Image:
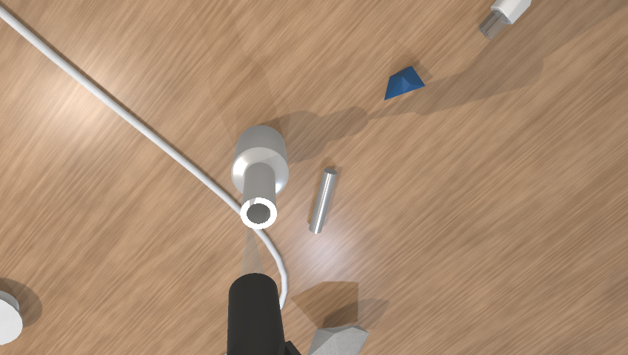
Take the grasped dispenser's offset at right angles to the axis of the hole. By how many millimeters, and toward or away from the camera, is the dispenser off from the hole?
2 mm away from the camera.

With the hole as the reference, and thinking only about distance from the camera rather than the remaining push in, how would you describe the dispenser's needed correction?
Closer to the camera

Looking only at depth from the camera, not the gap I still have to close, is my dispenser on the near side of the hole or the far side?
It's on the far side.

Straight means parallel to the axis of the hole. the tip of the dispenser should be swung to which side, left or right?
right

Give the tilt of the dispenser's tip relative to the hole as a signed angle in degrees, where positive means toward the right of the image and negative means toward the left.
-4°

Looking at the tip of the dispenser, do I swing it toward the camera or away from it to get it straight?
Toward

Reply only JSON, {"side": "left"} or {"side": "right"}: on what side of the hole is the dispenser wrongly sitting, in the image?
{"side": "left"}

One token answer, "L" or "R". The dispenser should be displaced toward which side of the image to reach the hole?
R

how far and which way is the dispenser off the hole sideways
4 mm left
